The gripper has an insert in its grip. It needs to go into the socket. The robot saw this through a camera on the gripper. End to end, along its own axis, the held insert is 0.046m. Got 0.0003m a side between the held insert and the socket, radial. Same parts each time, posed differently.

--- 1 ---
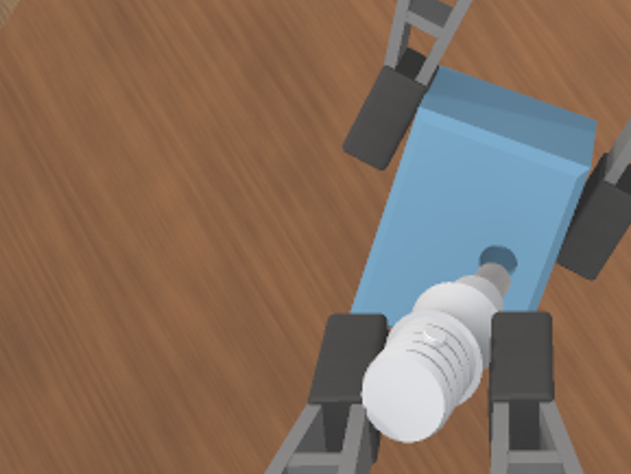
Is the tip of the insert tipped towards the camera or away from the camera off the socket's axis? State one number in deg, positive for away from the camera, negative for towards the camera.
5.8
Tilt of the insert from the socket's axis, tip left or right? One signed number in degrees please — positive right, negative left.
9.8
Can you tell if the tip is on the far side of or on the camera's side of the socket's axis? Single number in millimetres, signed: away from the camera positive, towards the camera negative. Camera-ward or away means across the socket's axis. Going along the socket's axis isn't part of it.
0.0
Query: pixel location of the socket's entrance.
(498, 262)
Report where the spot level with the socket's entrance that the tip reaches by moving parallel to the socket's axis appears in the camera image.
(498, 262)

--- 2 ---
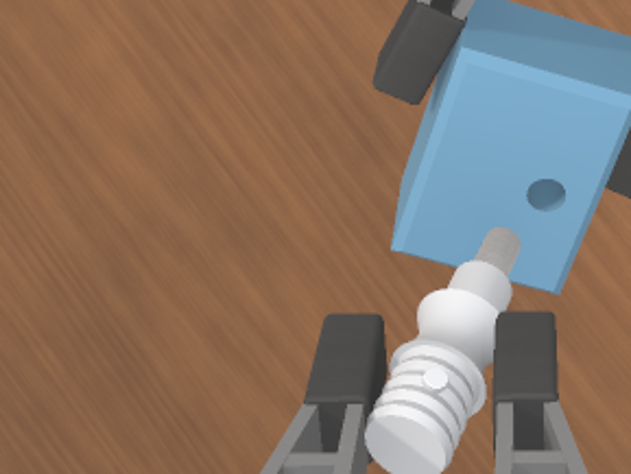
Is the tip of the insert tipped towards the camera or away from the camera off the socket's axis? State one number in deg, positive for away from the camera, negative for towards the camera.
-1.8
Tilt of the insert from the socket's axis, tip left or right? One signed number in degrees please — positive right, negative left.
16.4
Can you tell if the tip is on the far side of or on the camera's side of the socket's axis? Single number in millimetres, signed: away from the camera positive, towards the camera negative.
5.4
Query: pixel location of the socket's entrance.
(546, 195)
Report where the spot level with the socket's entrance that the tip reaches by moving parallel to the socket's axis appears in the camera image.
(504, 221)

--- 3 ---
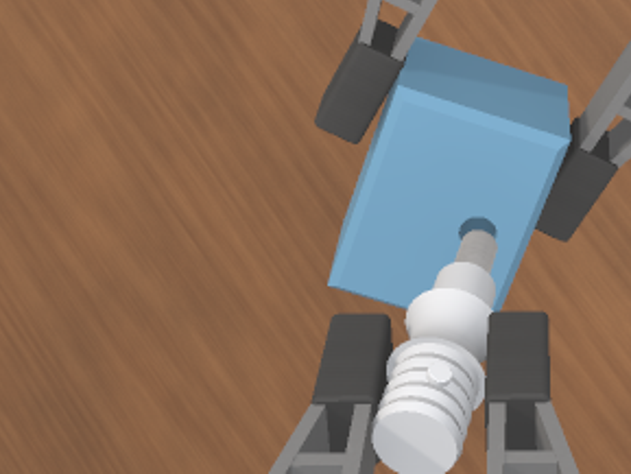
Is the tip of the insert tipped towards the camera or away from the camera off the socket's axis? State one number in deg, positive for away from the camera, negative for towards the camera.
-3.6
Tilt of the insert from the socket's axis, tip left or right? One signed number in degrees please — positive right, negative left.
9.0
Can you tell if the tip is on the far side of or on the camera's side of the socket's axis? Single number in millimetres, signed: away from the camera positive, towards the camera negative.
-3.4
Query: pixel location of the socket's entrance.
(477, 233)
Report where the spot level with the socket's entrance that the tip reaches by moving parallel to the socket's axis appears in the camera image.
(481, 217)
